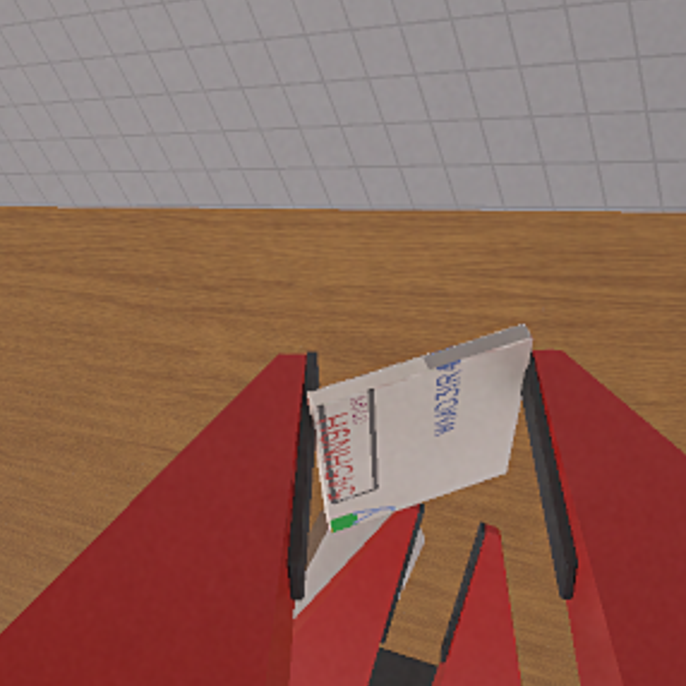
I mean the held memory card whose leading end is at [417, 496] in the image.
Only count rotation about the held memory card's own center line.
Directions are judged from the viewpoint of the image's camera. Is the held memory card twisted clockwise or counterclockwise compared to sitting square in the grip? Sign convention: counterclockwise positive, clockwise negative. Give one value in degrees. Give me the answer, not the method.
+20
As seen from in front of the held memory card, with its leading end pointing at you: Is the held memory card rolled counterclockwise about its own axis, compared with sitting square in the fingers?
no
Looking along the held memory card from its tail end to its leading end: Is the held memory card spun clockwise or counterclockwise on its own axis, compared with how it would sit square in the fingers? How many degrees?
20° counterclockwise
